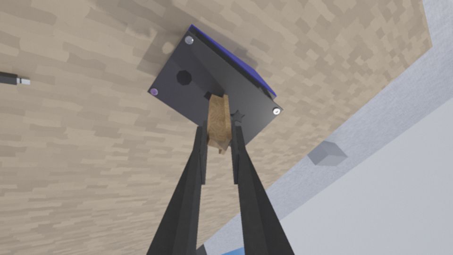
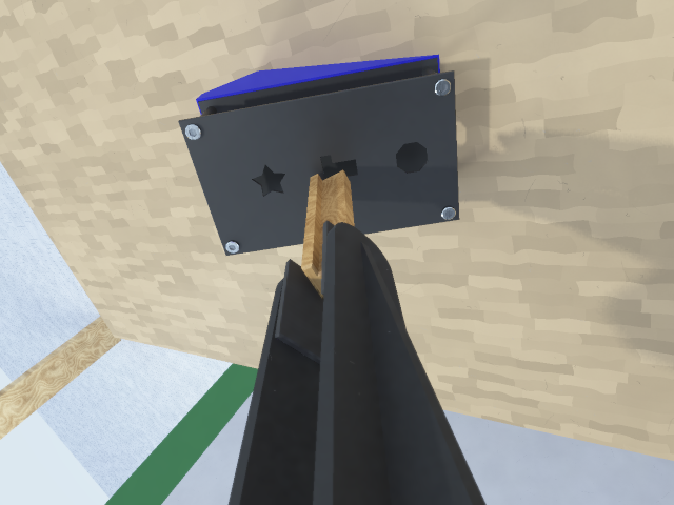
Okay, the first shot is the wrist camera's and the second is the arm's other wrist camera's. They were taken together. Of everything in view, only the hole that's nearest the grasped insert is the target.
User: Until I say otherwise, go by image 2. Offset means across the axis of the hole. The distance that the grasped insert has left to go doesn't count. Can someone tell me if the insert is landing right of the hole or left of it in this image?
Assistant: It's landing left of it.

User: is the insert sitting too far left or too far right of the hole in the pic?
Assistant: too far left

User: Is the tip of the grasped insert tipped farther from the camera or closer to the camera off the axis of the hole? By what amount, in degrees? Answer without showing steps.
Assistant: 0 deg

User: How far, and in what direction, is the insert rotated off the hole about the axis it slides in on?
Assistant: 18 degrees counterclockwise

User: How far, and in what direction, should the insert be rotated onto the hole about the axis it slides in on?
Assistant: 18 degrees clockwise

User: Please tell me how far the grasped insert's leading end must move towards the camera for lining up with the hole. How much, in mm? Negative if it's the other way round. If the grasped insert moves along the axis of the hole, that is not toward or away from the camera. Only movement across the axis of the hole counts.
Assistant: +4.6

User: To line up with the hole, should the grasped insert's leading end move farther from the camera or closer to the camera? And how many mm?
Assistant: Closer, 4.6 mm
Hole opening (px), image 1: [211, 98]
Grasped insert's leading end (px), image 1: [217, 99]
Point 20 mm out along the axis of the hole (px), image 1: [211, 106]
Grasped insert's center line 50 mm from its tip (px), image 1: [217, 124]
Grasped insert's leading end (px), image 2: [332, 182]
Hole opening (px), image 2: [340, 169]
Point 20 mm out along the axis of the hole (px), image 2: [340, 187]
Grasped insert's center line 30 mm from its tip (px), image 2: [332, 211]
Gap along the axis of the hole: 3.8 mm
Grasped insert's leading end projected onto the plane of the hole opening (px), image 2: [332, 179]
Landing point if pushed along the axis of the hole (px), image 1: [217, 97]

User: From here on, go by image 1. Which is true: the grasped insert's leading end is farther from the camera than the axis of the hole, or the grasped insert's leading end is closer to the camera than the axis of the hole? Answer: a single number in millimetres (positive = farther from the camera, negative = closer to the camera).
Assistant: -0.7

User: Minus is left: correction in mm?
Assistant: -5.9 mm

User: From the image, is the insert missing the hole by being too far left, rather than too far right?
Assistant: No
